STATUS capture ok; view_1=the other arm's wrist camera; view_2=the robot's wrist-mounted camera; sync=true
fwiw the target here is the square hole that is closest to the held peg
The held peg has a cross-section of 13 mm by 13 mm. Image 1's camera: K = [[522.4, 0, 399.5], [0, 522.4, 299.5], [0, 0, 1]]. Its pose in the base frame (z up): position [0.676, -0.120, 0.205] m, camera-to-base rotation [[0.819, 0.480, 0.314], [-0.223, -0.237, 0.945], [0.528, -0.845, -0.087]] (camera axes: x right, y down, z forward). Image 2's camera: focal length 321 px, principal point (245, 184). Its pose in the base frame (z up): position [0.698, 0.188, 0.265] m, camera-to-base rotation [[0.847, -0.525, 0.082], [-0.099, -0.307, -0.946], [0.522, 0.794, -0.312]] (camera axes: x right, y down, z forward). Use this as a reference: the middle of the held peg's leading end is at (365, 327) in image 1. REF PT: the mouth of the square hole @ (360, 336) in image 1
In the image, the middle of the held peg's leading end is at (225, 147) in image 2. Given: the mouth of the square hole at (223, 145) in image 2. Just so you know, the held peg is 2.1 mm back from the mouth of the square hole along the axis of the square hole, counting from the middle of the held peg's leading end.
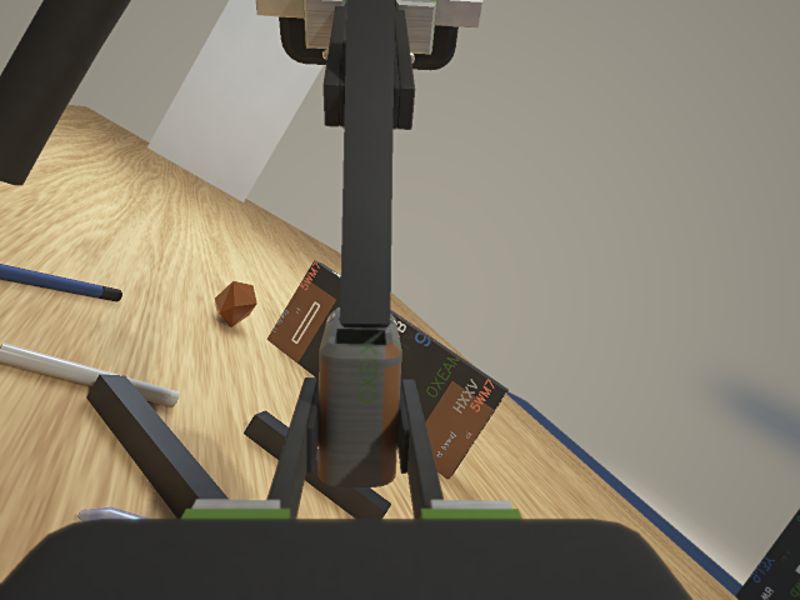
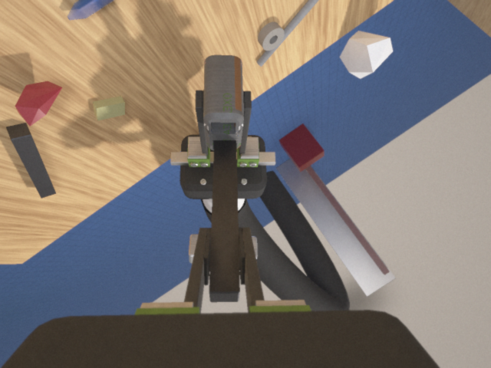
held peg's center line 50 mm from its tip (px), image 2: (224, 219)
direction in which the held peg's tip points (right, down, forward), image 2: [-0.03, -0.80, 0.60]

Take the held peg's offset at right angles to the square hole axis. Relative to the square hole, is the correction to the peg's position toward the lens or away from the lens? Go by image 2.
Away from the lens

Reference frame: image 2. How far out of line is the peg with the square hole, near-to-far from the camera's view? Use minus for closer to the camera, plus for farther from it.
-1.8 mm
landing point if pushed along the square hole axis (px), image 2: (225, 144)
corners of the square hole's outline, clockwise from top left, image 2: (212, 140), (234, 140), (234, 149), (212, 149)
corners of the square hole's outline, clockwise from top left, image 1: (337, 328), (384, 329), (386, 344), (334, 343)

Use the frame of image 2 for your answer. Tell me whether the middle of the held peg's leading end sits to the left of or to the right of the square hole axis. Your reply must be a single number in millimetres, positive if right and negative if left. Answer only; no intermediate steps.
+1.1

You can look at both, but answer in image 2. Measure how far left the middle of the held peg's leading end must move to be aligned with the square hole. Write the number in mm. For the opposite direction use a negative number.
+1.1
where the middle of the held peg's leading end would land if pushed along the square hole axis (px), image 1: (364, 334)
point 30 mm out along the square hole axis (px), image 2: (223, 192)
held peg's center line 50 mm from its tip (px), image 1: (368, 146)

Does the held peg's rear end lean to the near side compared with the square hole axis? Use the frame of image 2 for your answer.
yes

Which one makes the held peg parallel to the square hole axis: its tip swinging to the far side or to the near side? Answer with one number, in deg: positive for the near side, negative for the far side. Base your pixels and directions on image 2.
+18.7

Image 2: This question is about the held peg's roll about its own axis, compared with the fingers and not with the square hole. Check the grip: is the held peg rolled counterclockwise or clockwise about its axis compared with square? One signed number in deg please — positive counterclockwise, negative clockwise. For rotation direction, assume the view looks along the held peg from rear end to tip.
0.0
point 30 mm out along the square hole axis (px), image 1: (364, 223)
